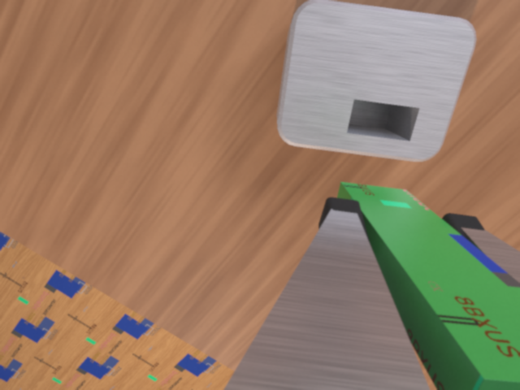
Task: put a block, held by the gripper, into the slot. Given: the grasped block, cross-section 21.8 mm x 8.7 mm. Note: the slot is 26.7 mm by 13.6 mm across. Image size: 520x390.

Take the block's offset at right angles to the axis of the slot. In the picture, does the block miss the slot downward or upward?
It misses downward in the picture.
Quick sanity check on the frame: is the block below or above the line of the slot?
Below
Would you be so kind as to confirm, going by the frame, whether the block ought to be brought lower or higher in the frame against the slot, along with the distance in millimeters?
Higher, 20 mm
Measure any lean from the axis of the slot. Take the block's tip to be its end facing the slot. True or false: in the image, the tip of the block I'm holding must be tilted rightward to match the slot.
True
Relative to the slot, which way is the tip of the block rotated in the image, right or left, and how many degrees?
Left, 3 degrees
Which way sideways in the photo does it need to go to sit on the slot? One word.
right
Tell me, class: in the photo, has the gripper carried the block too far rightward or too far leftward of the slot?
It has carried it too far leftward.
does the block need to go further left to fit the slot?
no
